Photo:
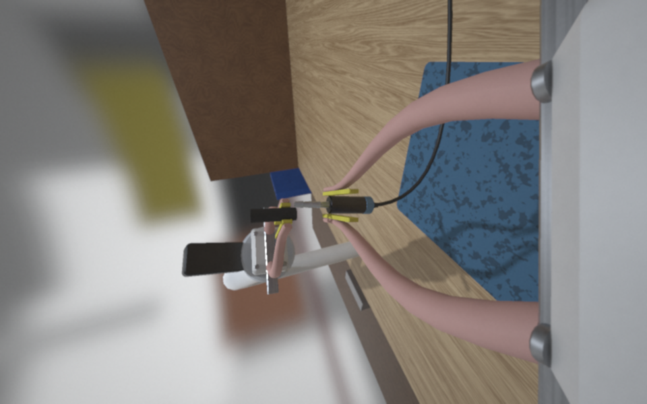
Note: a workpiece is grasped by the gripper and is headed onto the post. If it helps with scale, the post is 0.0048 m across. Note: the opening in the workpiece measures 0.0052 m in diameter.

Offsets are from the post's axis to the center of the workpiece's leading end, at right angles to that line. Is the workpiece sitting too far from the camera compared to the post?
No
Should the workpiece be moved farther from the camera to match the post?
Yes
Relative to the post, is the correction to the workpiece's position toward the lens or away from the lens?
Away from the lens
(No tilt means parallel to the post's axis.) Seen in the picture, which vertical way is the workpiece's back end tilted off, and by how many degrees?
Down, 2.4°
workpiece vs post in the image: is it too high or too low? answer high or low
low
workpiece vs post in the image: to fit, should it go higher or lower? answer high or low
high
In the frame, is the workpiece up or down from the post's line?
It's down from the line in the frame.
